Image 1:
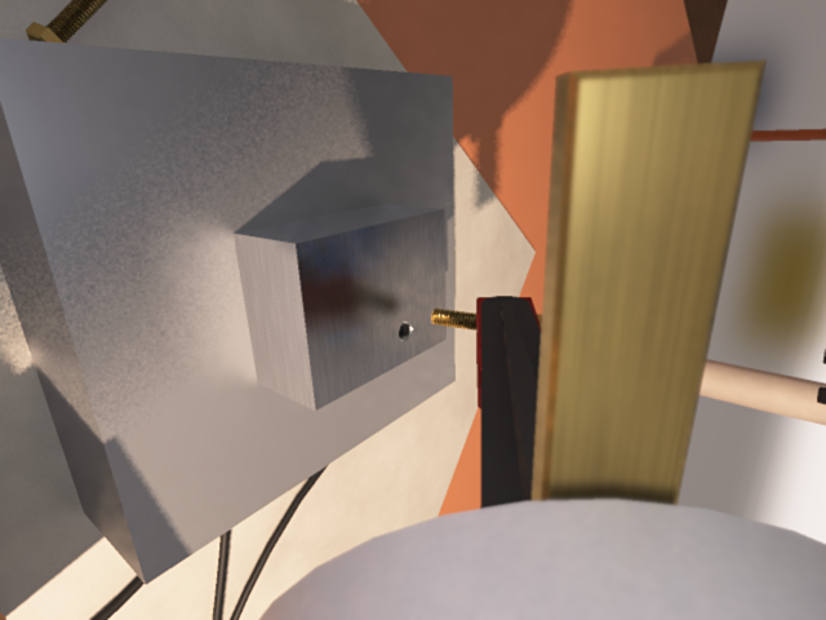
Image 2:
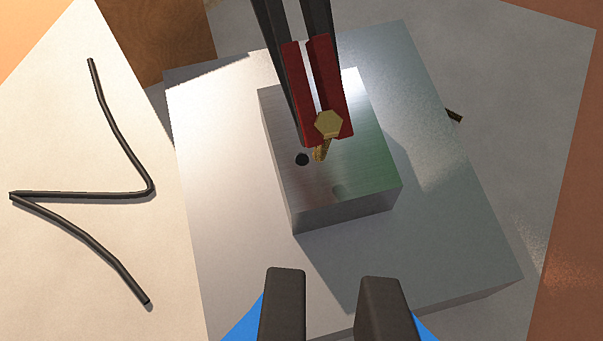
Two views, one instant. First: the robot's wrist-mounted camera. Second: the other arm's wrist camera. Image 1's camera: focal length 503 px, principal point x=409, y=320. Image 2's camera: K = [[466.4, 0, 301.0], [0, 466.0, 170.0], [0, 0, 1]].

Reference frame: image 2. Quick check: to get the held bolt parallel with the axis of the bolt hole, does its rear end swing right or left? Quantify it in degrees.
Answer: left, 3.9°
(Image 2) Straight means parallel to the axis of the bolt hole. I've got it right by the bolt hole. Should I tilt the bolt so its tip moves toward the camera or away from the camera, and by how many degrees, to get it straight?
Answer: Tip toward the camera, 8.6°
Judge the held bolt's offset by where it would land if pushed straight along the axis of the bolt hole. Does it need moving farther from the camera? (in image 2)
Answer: Yes.
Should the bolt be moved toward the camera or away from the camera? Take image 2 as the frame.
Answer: away from the camera
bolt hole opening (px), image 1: x=405, y=331
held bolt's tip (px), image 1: x=434, y=316
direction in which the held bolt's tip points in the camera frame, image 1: [-0.86, -0.13, 0.50]
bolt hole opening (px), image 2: x=302, y=159
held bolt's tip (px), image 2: x=318, y=155
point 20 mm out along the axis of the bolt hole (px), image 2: x=301, y=137
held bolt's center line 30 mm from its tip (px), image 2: x=326, y=130
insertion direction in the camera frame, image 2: [0.01, 0.42, 0.91]
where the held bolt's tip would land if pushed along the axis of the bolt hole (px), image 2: x=318, y=165
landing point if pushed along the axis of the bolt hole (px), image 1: x=413, y=311
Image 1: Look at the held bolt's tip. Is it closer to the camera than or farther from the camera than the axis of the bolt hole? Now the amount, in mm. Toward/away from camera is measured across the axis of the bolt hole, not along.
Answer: farther, 1.7 mm
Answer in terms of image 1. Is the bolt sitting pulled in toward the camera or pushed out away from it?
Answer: Pushed out away from the camera, 1.7 mm.
